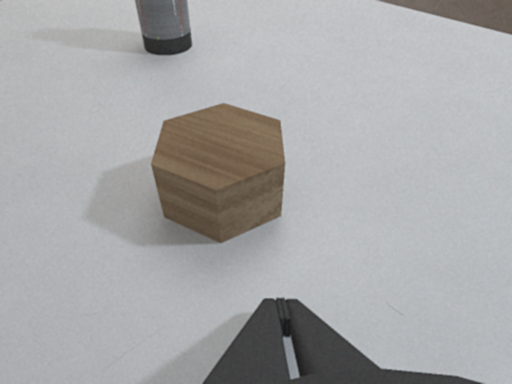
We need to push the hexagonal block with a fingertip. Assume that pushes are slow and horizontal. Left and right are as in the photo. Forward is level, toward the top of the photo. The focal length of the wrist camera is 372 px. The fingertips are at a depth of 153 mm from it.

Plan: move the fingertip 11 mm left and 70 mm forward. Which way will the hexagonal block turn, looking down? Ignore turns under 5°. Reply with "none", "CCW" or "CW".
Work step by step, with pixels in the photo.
The push goes from [280, 305] to [254, 188].
In the photo, it goes mostly up.
The center of mass is at [222, 168]. Projected to the push's height, it's at [223, 183].
The push's line passes right of the center of mass.
Pushing up, right of the center of mass, turns it counterclockwise.
Answer: CCW

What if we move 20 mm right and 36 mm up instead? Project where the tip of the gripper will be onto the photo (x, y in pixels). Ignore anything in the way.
[344, 252]
